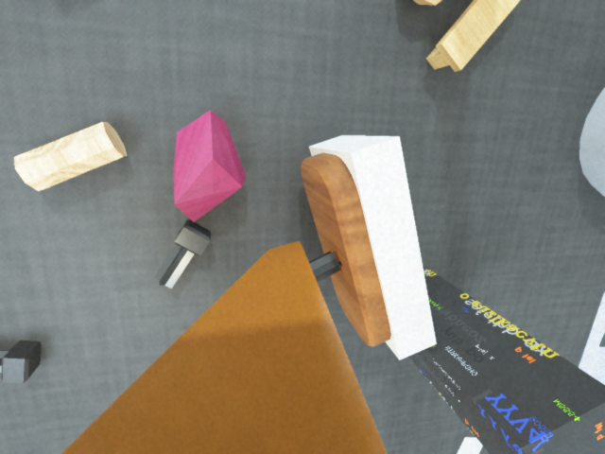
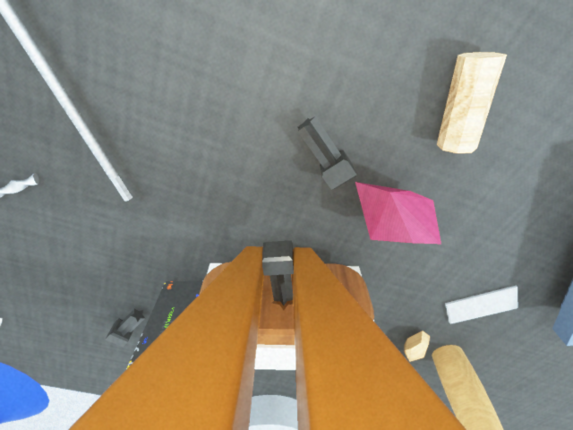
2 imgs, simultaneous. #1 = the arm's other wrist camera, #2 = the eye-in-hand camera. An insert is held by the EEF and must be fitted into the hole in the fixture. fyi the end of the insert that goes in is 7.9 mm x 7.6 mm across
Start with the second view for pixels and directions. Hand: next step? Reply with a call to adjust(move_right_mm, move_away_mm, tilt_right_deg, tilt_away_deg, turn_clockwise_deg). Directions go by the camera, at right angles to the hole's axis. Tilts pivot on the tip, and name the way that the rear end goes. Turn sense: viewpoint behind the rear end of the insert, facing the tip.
adjust(0.0, -0.7, 7, 0, 0)

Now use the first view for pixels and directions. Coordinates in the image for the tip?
[335, 259]

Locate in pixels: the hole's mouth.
[337, 260]

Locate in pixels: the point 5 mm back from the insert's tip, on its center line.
[323, 266]

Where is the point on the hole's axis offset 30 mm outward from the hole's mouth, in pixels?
[257, 290]

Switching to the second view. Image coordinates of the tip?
[283, 297]

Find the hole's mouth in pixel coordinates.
[283, 300]

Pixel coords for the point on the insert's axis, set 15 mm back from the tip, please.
[280, 270]

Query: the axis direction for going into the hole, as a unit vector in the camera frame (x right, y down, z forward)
[-0.02, 0.82, 0.57]

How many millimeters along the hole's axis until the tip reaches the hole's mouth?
0.6 mm

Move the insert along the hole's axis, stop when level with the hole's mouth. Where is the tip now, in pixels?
[283, 298]

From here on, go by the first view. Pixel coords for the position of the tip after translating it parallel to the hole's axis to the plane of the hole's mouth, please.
[337, 259]
